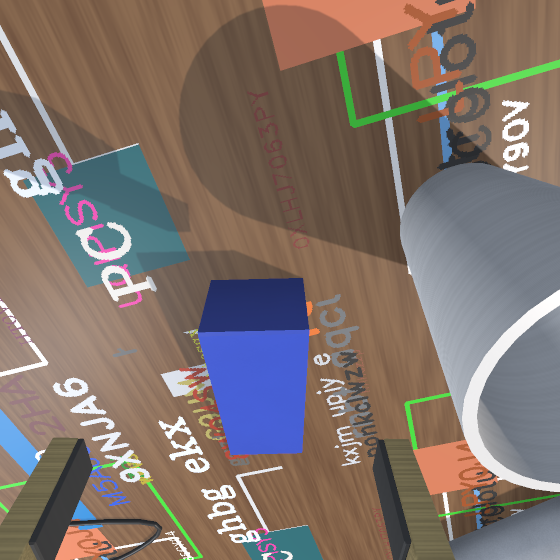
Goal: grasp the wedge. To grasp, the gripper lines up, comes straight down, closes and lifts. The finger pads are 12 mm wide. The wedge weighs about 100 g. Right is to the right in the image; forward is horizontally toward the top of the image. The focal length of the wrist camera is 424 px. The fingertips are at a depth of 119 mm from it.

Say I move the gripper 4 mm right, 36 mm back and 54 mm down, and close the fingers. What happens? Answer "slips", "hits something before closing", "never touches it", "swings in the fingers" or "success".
never touches it

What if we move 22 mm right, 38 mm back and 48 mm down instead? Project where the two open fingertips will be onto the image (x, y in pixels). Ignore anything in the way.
(203, 414) and (392, 415)
